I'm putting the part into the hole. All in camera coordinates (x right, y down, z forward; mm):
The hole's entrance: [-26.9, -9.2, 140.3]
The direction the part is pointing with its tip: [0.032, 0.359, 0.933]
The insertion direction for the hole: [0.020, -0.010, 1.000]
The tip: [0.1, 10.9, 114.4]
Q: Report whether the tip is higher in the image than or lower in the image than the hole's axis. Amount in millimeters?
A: Lower, 19.8 mm

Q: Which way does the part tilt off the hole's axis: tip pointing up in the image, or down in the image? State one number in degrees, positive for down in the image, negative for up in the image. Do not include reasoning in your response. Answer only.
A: 22

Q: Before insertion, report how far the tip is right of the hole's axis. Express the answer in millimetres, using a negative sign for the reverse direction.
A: 27.5

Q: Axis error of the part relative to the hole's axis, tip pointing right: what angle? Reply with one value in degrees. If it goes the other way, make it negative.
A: 1
